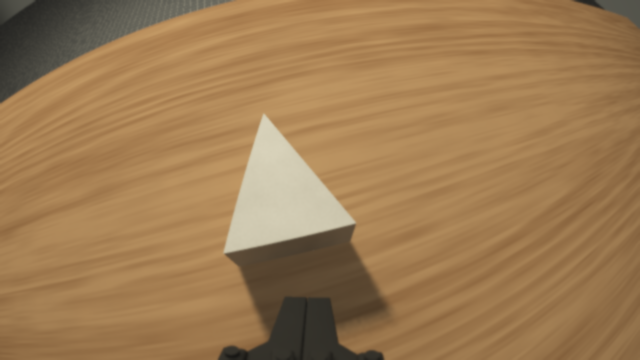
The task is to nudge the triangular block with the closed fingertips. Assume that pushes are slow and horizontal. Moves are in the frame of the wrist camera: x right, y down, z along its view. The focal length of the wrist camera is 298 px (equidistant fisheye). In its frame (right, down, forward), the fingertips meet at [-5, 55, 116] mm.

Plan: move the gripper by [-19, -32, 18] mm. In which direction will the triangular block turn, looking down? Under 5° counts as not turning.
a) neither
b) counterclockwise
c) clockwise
c
